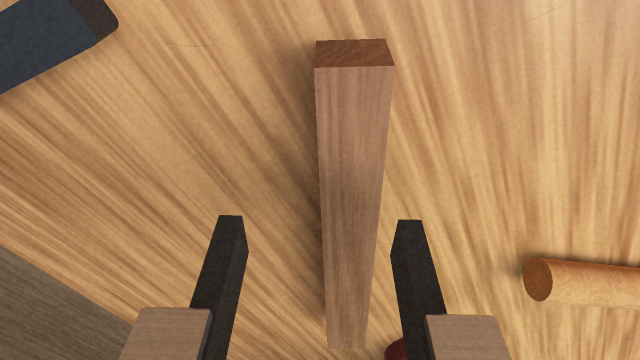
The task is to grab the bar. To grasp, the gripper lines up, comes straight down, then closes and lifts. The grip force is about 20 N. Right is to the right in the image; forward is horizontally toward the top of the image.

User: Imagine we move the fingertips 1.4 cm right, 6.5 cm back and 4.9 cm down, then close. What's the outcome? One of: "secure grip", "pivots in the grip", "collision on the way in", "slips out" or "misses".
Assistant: secure grip

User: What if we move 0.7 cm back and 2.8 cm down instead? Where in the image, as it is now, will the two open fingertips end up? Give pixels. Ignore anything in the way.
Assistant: (260, 194) and (383, 197)

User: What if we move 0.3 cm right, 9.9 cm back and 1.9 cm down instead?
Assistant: (279, 317) and (370, 319)
